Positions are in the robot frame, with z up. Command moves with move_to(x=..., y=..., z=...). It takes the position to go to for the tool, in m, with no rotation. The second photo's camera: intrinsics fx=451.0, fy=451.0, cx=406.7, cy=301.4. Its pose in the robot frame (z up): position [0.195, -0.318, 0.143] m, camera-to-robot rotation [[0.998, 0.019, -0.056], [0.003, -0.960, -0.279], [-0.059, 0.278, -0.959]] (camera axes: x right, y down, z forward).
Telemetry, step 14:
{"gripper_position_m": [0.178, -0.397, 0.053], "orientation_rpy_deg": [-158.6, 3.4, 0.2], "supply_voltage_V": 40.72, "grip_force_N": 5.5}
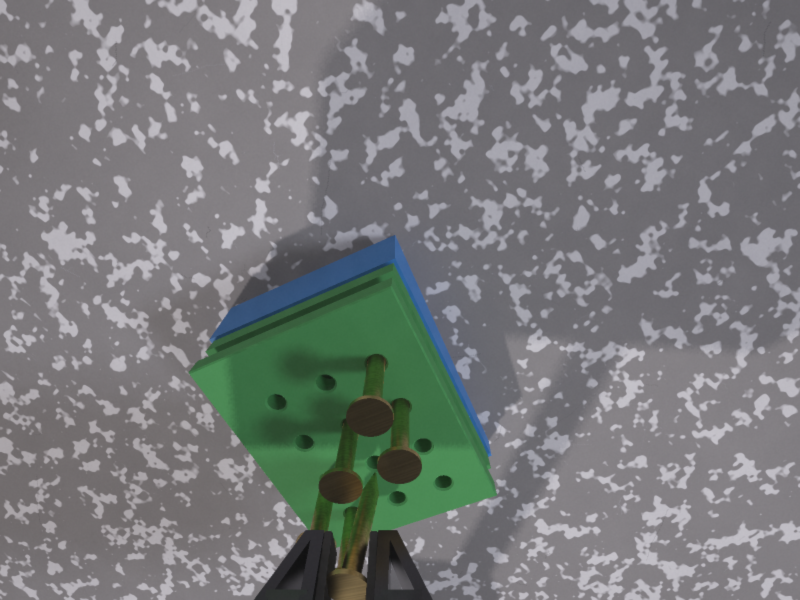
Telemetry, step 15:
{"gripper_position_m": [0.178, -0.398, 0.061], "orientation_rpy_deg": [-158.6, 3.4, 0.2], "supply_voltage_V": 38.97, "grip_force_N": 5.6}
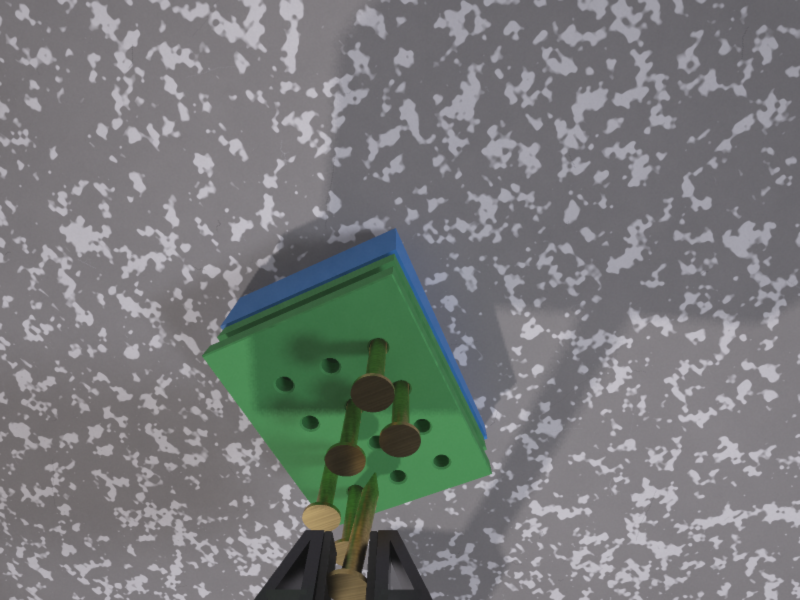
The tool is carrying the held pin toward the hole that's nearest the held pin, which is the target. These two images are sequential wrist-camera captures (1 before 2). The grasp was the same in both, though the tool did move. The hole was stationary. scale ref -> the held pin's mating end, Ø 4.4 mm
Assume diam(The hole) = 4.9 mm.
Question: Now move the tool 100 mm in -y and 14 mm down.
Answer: move_to(x=0.178, y=-0.498, z=0.047)
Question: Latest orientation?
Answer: [-158.6, 3.4, 0.2]
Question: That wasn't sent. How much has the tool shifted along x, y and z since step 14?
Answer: [0.000, -0.001, 0.008]
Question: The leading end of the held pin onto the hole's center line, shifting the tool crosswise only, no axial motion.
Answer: move_to(x=0.178, y=-0.398, z=0.061)
